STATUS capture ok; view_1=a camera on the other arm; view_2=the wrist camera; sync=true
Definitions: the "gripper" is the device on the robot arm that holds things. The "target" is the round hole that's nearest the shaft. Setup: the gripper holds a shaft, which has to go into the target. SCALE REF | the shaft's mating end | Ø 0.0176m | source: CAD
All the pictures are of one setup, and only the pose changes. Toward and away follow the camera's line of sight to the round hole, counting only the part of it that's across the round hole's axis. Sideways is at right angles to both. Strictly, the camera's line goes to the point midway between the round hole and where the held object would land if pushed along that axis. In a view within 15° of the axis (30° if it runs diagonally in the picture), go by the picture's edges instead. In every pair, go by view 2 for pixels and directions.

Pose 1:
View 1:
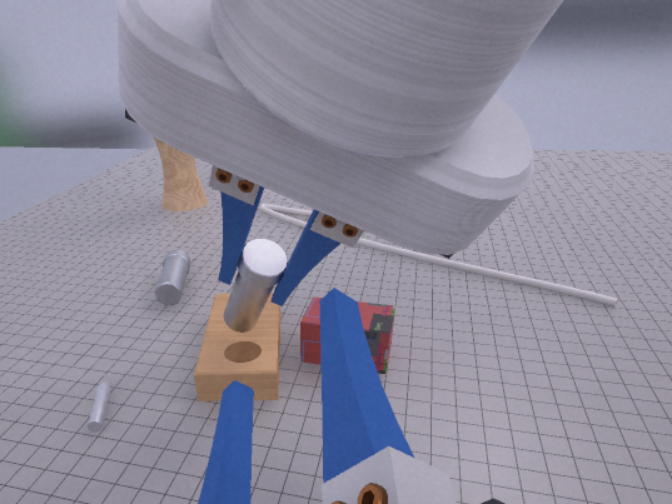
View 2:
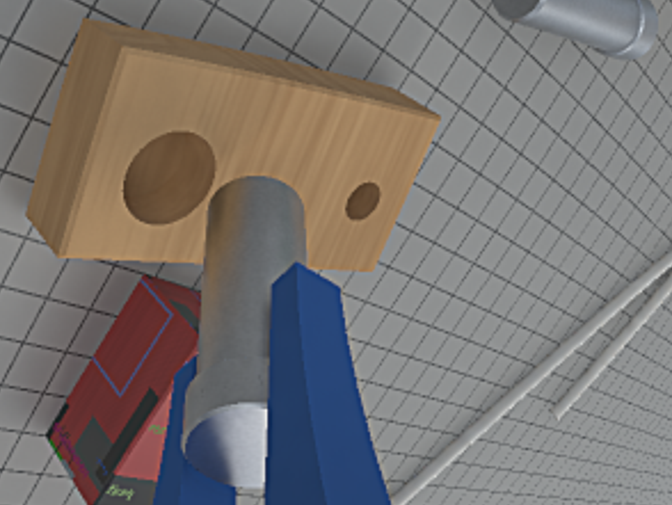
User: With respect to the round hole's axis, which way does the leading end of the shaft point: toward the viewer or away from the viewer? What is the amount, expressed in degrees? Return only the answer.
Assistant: 16° away
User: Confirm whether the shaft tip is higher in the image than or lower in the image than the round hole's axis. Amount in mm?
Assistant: 6 mm higher
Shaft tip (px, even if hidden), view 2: (256, 211)
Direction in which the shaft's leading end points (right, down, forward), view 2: [0.02, -0.73, 0.68]

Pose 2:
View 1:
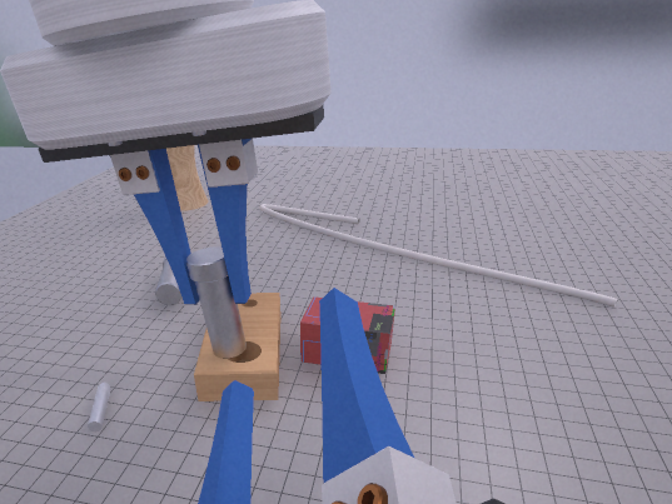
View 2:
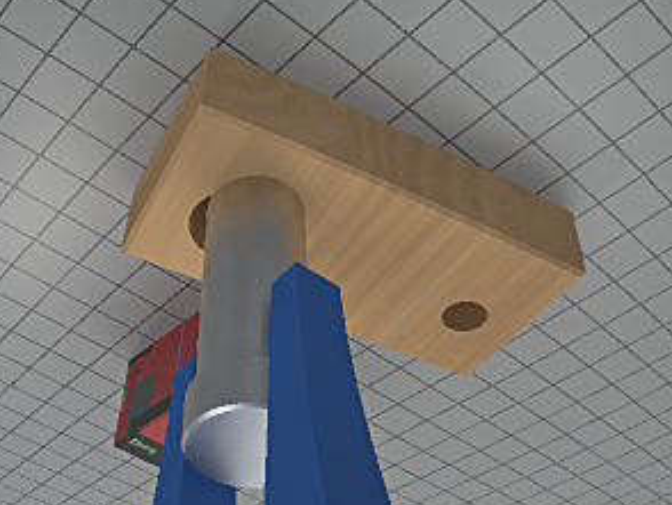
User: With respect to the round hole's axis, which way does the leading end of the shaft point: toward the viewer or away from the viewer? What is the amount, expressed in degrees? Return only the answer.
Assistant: 5° away
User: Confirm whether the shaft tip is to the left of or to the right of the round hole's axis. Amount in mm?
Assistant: 3 mm right
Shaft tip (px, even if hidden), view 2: (256, 211)
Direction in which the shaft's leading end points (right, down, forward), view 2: [0.02, -0.73, 0.68]

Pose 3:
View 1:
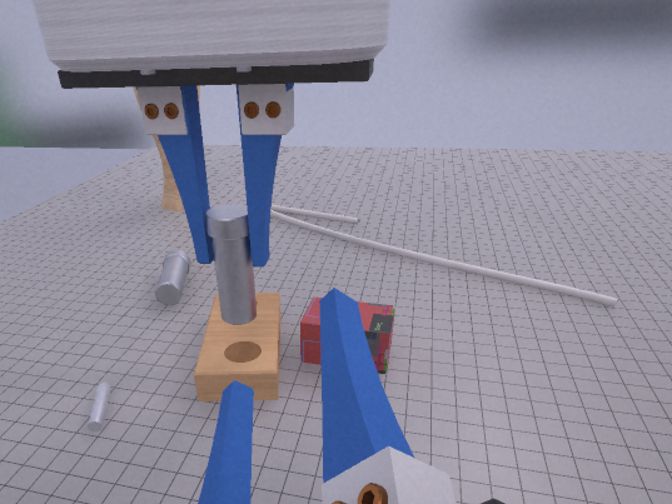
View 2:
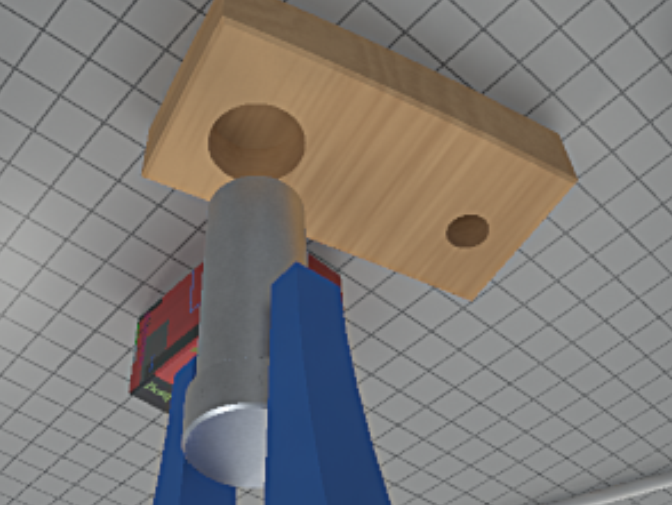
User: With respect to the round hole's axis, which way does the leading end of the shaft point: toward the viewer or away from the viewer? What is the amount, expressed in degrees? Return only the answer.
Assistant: 0°
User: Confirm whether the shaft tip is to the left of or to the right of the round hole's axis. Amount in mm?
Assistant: 0 mm
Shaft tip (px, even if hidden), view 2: (256, 211)
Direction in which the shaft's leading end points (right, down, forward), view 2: [0.02, -0.73, 0.68]

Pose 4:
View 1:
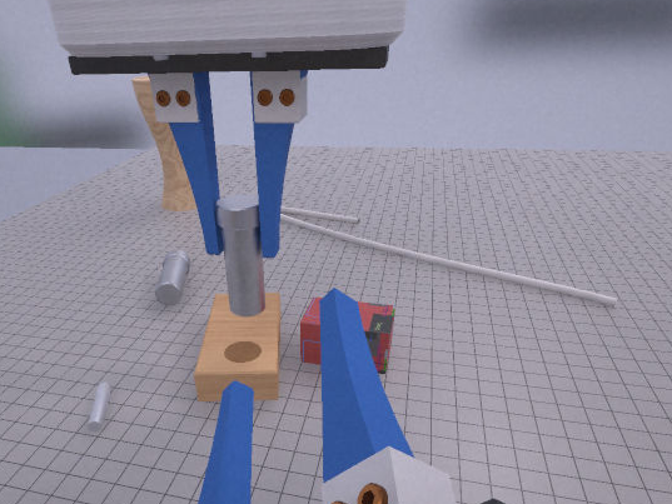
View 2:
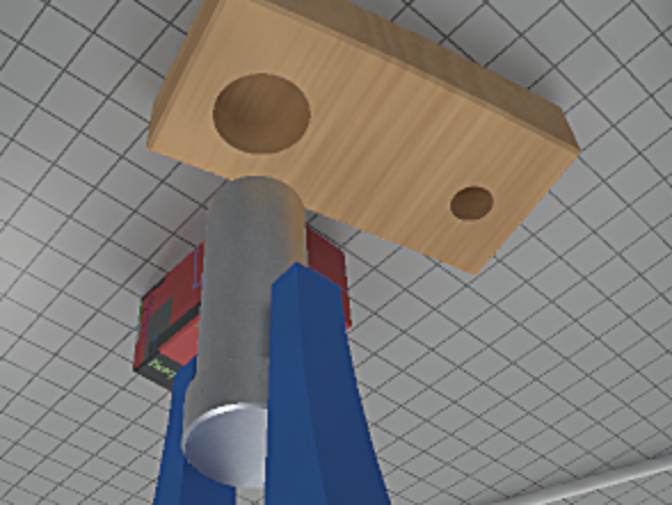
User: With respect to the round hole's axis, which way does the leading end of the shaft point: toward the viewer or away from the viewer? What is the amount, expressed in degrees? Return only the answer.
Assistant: 0°
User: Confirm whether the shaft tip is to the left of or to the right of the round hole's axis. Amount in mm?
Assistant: 1 mm left
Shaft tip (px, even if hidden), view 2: (256, 211)
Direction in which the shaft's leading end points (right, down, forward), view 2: [0.02, -0.73, 0.68]

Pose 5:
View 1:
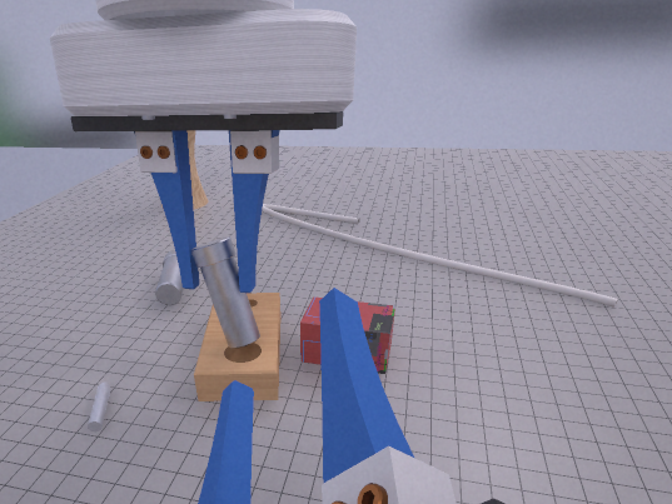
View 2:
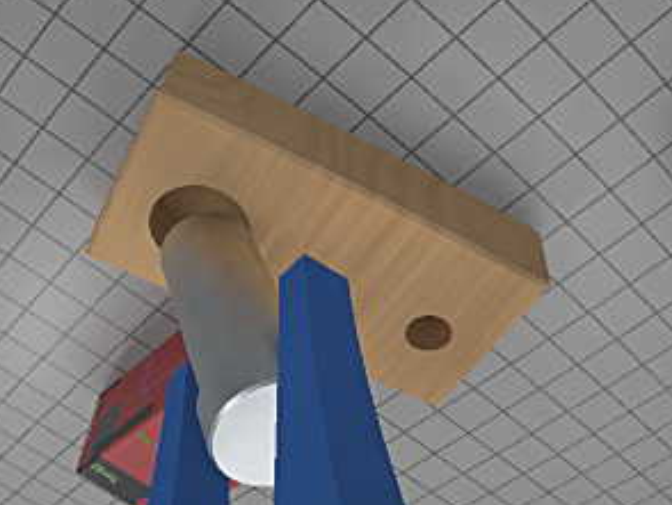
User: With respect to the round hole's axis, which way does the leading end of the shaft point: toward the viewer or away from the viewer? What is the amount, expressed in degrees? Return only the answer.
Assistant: 12° away
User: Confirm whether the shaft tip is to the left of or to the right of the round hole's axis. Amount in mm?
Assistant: 2 mm right
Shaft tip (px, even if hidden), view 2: (205, 251)
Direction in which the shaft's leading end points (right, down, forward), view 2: [-0.22, -0.56, 0.80]

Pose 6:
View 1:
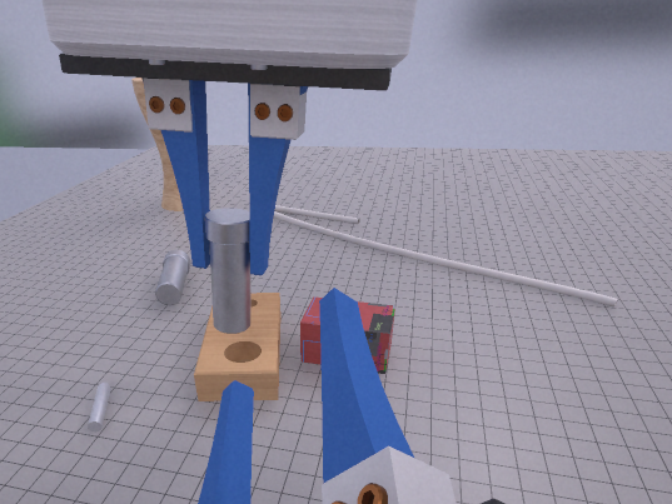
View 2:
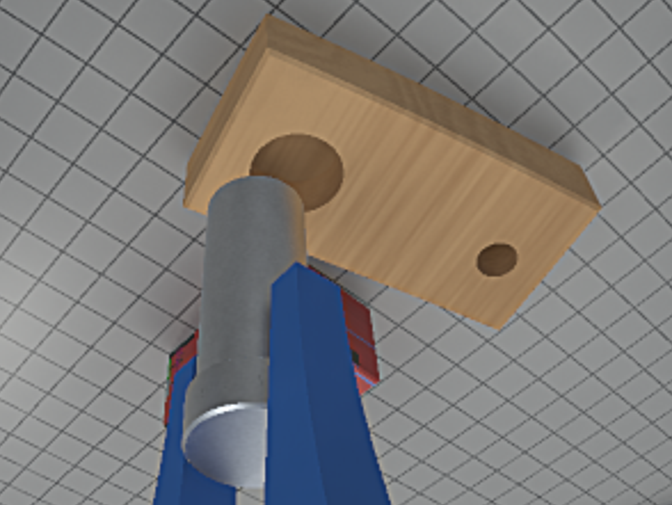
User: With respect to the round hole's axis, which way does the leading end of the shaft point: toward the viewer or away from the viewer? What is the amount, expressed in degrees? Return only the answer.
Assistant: 4° toward
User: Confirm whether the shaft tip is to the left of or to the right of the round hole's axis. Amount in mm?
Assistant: 8 mm left
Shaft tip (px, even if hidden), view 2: (256, 211)
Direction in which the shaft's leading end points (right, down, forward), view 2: [0.02, -0.73, 0.68]
